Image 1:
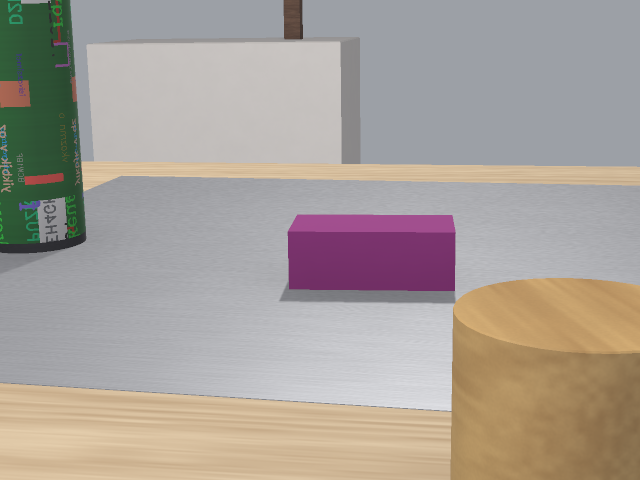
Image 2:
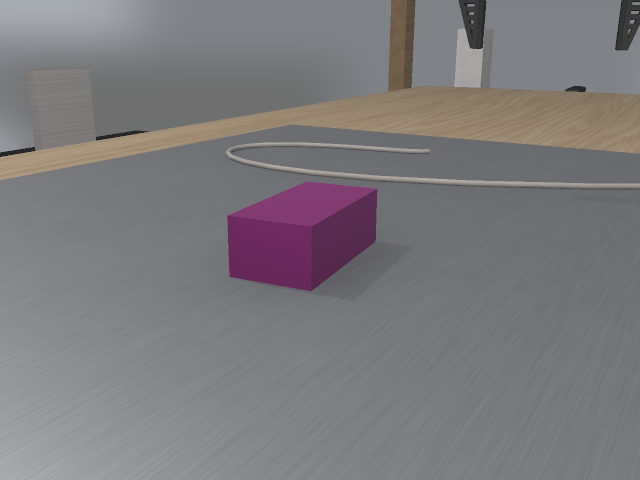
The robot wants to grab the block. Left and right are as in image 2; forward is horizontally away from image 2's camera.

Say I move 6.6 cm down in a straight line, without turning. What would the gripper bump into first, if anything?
Nothing
